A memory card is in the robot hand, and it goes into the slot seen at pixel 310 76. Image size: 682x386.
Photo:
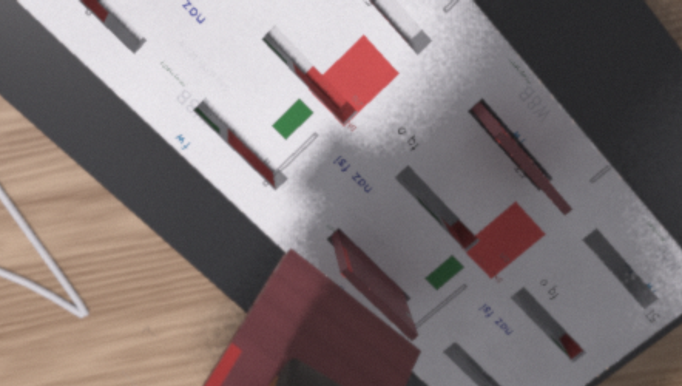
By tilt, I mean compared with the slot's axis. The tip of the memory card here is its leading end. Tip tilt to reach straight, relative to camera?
12° away from the camera.

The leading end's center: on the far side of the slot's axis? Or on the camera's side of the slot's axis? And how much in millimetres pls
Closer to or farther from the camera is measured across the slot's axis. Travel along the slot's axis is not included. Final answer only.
far side, 10.0 mm

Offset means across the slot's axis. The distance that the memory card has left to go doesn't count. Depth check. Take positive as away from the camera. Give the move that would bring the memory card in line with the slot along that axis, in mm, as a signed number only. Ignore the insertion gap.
-10.0

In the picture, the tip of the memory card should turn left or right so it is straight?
left

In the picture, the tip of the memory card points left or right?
right

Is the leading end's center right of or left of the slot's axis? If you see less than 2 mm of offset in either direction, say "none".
left

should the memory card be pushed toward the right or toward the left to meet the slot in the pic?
toward the right

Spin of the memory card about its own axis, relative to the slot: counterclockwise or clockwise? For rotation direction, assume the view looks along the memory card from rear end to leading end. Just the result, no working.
counterclockwise

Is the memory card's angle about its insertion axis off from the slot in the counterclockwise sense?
Yes.
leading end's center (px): [353, 302]
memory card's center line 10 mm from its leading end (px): [327, 350]
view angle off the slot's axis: 14°
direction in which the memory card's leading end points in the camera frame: [0.43, -0.71, 0.56]

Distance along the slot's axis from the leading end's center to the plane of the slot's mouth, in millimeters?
Unclear when looking along the axis: roughly 84 to 107 mm. A look from the side would settle it.
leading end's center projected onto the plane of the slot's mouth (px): [308, 125]
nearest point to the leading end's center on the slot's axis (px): [358, 233]
